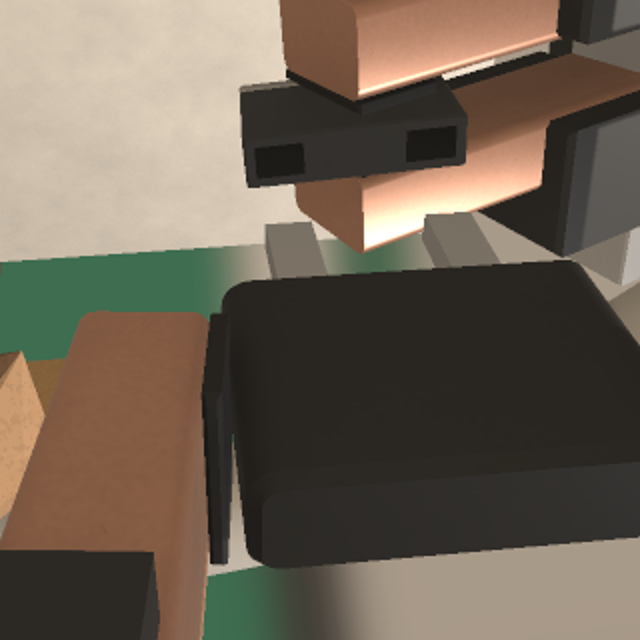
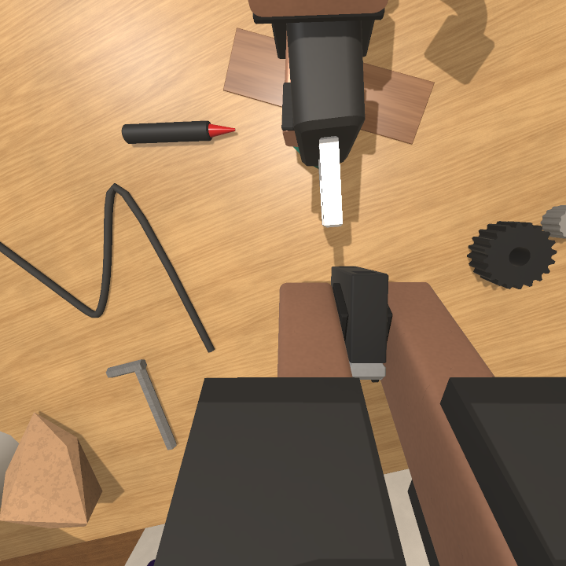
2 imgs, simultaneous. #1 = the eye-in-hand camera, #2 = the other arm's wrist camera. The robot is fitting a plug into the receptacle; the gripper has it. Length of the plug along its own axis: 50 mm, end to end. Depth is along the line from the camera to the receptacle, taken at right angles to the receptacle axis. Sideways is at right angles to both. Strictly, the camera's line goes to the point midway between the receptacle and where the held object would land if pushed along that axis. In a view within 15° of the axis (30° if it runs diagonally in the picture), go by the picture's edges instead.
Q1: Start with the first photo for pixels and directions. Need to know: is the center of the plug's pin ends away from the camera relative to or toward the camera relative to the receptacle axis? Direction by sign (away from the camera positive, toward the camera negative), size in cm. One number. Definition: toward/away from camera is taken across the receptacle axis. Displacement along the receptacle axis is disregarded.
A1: 0.6

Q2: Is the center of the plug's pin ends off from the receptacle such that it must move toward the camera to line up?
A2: Yes

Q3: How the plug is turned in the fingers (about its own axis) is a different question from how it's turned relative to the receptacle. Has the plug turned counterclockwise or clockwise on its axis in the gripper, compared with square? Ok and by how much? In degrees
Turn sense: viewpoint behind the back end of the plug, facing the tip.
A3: 0°

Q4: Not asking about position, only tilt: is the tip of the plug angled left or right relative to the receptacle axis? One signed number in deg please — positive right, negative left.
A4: -3

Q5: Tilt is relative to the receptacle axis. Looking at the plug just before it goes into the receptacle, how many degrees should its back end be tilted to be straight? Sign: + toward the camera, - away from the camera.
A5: +5°

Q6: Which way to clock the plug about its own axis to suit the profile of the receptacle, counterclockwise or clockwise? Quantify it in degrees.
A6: 5° counterclockwise

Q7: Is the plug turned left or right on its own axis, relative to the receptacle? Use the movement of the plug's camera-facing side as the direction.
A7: Right
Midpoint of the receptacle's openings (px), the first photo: [355, 152]
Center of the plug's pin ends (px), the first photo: [366, 228]
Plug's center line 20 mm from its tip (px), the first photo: [402, 317]
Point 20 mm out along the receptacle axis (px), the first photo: [375, 216]
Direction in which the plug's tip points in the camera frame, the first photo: [-0.09, -0.62, 0.78]
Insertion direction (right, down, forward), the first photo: [-0.02, -0.57, 0.82]
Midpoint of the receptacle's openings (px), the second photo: [354, 269]
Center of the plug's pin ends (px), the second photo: [330, 226]
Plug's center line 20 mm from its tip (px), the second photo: [326, 145]
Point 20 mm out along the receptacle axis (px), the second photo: [356, 191]
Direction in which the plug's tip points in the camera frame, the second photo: [0.08, 0.98, 0.17]
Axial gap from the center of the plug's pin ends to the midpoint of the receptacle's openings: 1.1 cm
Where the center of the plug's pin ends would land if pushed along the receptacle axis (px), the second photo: [330, 269]
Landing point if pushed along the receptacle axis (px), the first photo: [356, 192]
